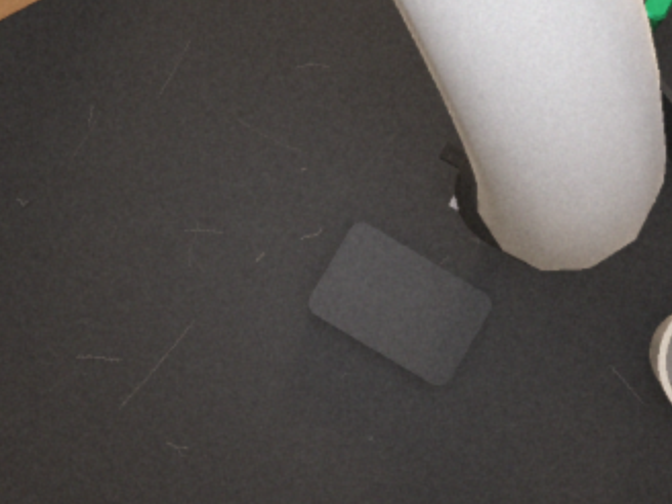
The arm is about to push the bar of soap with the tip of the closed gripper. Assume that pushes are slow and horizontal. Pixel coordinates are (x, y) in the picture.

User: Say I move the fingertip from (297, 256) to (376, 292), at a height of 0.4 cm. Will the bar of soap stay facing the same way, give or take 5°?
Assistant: Yes
